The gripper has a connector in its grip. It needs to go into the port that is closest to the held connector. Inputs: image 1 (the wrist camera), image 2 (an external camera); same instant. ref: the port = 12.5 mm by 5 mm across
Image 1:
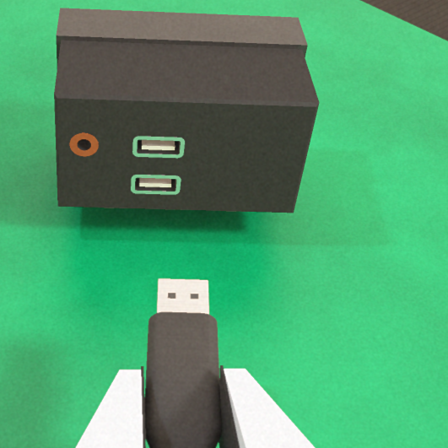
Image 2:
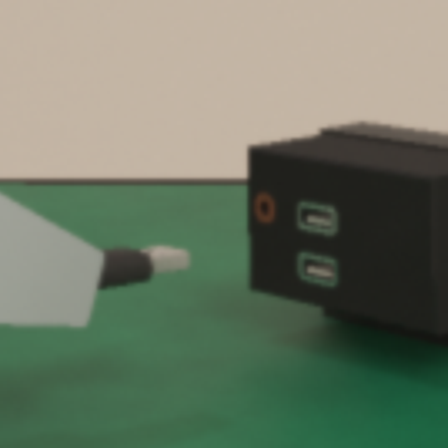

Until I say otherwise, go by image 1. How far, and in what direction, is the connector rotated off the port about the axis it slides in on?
3 degrees counterclockwise
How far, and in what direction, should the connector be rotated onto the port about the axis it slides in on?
3 degrees clockwise
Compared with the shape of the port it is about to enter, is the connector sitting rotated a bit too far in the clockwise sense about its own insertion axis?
No
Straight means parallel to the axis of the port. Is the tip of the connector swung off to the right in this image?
Yes.
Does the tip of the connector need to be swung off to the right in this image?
No.
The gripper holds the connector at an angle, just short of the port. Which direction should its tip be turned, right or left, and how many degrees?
Left, 3 degrees
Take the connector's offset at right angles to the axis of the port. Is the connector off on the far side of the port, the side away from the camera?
Yes
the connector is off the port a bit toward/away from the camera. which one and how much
away, 2.1 mm
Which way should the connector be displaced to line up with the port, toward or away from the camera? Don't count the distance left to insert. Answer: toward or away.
toward
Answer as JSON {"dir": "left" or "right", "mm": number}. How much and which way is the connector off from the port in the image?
{"dir": "right", "mm": 4.3}
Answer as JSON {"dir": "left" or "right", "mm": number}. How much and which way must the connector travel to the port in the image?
{"dir": "left", "mm": 4.3}
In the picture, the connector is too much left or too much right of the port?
Too much right
